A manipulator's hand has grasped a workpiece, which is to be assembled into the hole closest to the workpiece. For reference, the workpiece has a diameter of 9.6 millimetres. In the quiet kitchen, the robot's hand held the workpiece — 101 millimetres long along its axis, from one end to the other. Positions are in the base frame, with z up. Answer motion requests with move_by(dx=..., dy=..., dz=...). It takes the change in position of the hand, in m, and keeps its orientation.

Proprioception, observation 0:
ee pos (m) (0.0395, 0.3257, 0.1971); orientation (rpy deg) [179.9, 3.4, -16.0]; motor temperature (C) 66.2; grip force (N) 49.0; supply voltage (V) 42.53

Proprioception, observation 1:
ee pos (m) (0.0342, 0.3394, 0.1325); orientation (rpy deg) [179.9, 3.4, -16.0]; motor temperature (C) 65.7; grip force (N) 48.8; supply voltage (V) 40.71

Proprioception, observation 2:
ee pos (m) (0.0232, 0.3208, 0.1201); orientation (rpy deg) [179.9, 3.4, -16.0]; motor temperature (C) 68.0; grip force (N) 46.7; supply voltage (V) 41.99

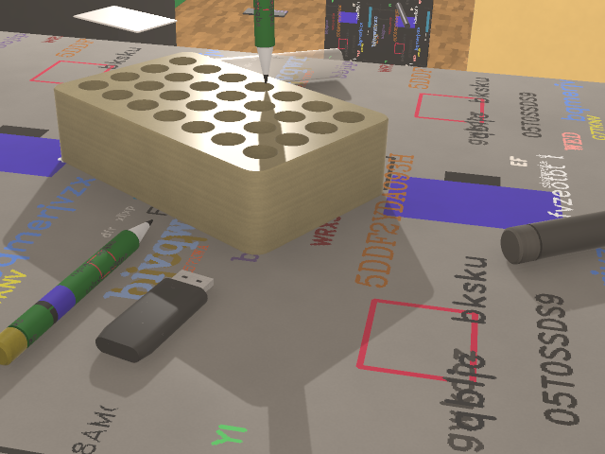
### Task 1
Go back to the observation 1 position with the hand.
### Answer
move_by(dx=0.0110, dy=0.0186, dz=0.0124)
